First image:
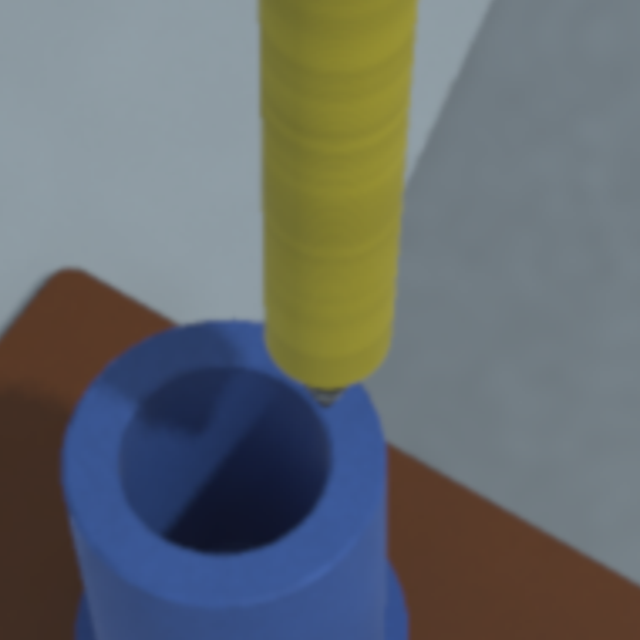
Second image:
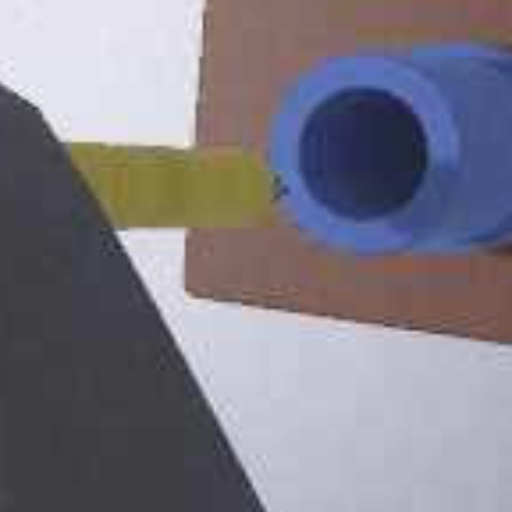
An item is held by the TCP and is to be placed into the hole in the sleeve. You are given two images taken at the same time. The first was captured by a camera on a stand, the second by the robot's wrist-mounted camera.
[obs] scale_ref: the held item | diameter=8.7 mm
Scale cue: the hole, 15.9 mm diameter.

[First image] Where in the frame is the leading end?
(325, 403)
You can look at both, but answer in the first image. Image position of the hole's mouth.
(223, 456)
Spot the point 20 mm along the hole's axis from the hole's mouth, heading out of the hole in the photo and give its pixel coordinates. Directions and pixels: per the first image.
(209, 320)
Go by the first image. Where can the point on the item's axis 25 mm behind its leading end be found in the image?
(330, 238)
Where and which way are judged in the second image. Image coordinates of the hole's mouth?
(362, 153)
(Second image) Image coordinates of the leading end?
(285, 189)
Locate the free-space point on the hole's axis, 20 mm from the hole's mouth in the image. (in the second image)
(297, 158)
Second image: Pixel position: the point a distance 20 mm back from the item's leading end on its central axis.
(204, 188)
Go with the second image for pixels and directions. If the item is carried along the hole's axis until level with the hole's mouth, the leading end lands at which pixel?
(309, 187)
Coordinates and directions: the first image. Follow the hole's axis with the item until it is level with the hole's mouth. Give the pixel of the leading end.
(327, 450)
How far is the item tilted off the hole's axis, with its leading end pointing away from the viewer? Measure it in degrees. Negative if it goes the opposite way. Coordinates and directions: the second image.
-3
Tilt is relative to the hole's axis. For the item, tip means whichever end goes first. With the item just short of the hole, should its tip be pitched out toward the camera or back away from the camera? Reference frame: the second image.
Back away from the camera
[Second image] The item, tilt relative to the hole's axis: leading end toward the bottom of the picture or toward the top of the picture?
down
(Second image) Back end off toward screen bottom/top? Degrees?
Toward screen top, 3°
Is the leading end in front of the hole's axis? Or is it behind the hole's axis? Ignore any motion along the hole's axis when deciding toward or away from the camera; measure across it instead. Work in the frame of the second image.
behind
